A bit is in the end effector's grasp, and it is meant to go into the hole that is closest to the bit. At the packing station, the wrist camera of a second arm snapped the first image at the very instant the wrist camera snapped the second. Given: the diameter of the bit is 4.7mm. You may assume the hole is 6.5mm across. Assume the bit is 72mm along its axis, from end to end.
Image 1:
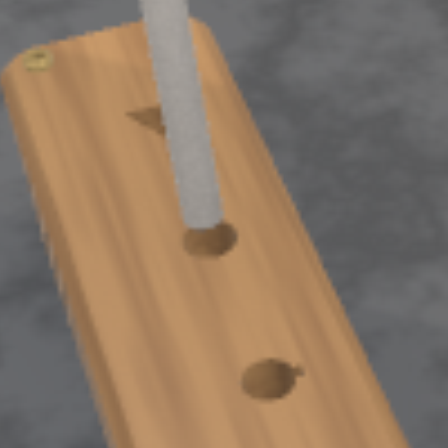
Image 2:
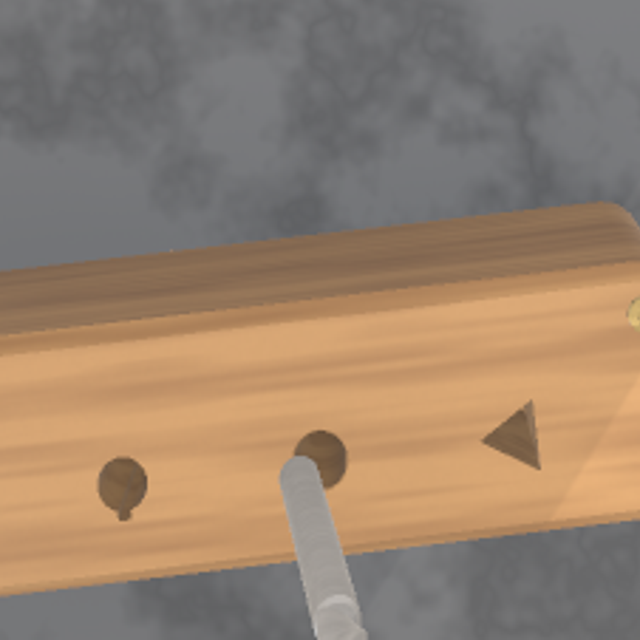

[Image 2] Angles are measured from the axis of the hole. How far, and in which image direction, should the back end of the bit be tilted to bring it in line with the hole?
9° to the left
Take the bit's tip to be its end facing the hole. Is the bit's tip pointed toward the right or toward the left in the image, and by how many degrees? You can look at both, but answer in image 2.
Toward the left, 9°
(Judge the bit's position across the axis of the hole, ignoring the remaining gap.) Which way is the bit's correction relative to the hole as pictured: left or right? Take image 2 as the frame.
Right
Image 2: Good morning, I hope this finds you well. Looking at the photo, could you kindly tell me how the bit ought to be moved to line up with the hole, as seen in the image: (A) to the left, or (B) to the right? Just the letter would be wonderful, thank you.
B
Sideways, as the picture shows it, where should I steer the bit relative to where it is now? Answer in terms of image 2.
Further right
